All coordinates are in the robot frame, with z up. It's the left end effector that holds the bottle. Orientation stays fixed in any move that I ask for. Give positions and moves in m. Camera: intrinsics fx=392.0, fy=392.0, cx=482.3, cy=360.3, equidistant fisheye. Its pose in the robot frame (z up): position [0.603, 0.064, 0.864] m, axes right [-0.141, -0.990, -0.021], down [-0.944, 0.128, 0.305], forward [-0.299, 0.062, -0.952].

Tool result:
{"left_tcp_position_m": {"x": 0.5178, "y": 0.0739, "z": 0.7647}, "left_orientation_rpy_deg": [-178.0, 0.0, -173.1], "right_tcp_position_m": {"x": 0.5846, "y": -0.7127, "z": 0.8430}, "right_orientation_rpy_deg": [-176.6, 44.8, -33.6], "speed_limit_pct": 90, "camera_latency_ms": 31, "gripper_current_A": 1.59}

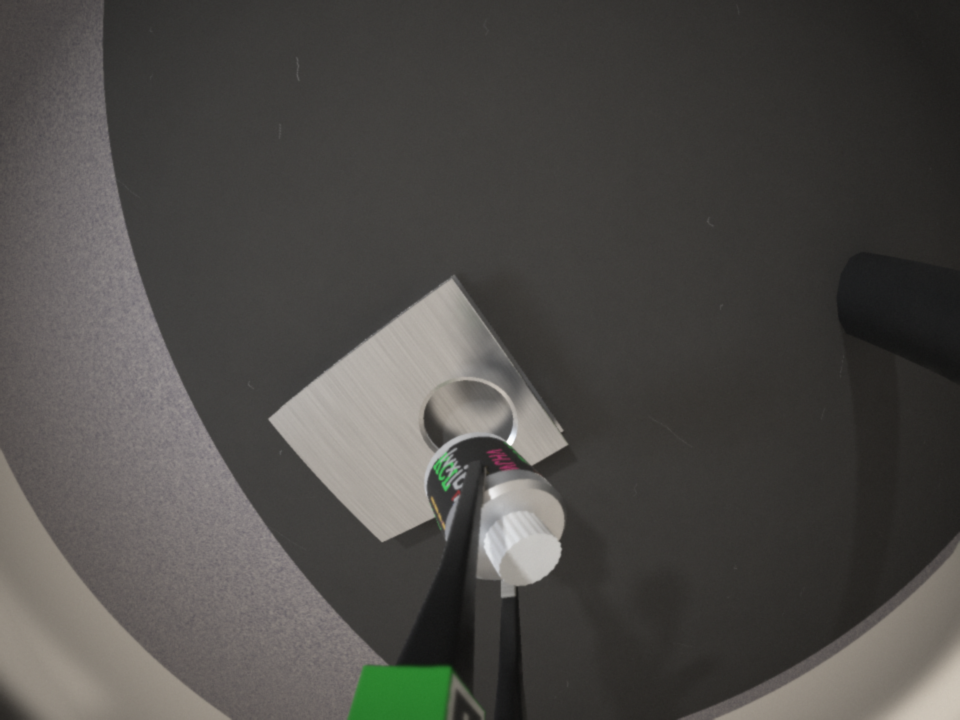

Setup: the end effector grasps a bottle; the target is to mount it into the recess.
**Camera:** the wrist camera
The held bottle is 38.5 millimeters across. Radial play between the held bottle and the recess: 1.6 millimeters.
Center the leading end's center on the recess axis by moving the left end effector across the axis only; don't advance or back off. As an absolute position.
{"x": 0.5247, "y": 0.0761, "z": 0.7647}
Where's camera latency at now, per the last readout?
31 ms
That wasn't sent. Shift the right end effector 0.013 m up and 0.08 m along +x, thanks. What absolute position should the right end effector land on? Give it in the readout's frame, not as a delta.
{"x": 0.6646, "y": -0.7127, "z": 0.8560}
